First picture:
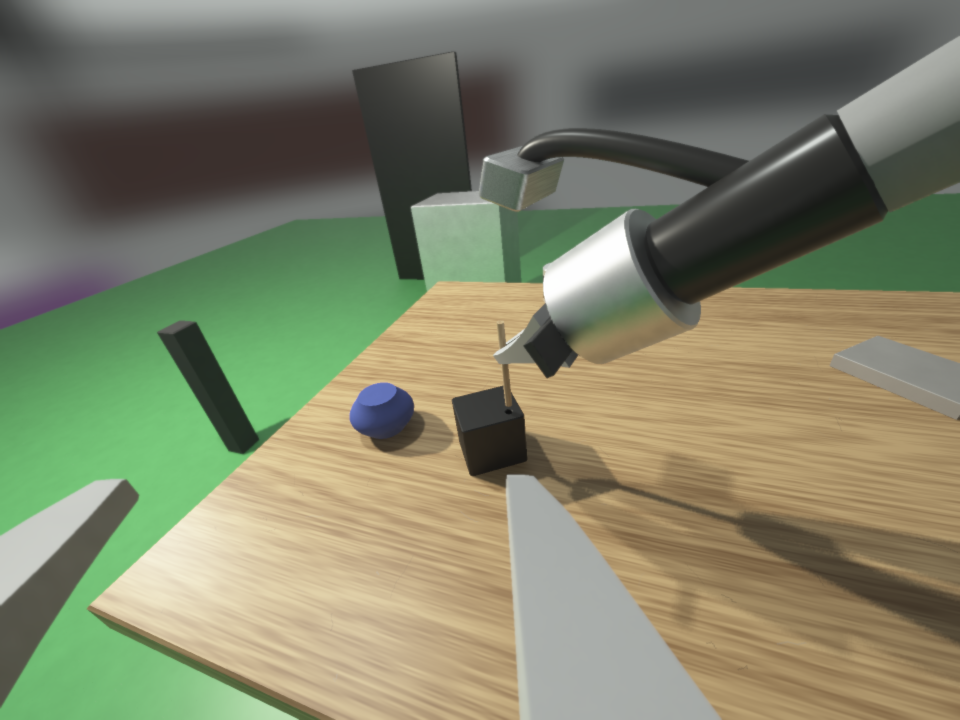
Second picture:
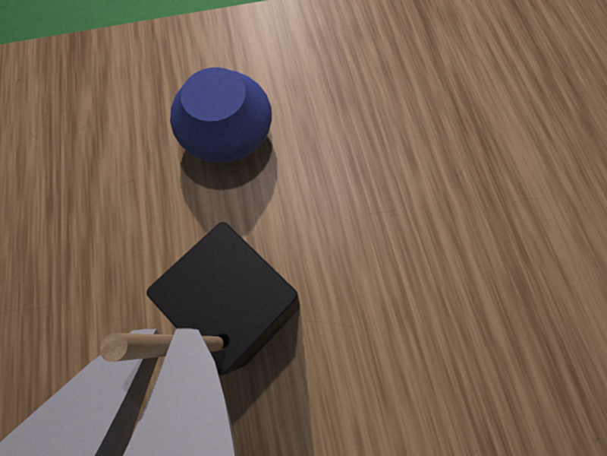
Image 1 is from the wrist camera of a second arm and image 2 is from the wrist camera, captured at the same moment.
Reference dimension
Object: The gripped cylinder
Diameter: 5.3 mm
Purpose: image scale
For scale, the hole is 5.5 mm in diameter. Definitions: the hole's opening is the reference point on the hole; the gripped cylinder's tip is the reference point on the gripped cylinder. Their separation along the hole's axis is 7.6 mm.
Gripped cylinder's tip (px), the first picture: (508, 404)
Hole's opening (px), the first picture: (508, 411)
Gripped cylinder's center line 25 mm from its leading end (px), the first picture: (506, 378)
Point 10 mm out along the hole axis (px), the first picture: (507, 401)
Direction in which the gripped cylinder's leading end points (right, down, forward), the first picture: [0.12, 0.83, 0.54]
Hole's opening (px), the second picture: (222, 341)
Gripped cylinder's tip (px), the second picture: (216, 343)
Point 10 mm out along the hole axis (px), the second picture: (215, 341)
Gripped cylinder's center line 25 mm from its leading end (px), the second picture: (195, 344)
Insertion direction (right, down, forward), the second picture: [0.00, 0.31, 0.95]
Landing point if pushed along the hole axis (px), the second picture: (220, 343)
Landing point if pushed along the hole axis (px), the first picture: (509, 412)
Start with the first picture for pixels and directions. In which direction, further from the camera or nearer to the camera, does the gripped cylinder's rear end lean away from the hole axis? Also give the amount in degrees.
1 deg nearer
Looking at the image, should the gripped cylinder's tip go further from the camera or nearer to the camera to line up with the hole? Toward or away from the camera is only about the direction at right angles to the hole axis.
Further
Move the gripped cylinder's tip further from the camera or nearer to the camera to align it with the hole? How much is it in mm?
0.7 mm further
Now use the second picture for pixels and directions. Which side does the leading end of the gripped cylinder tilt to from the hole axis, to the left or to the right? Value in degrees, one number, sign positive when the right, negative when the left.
1
